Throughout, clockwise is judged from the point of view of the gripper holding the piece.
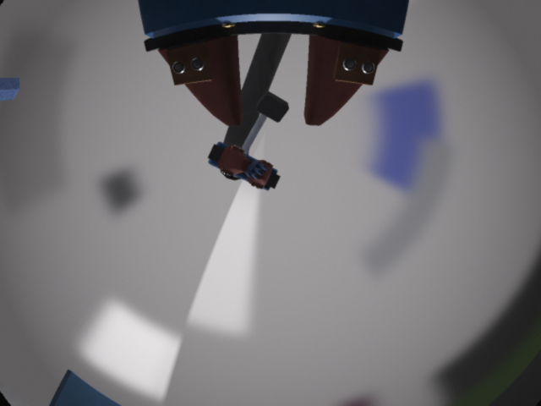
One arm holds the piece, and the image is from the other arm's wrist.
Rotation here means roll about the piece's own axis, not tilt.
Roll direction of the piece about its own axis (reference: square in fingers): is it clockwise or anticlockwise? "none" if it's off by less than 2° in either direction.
anticlockwise
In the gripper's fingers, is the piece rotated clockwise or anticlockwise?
anticlockwise
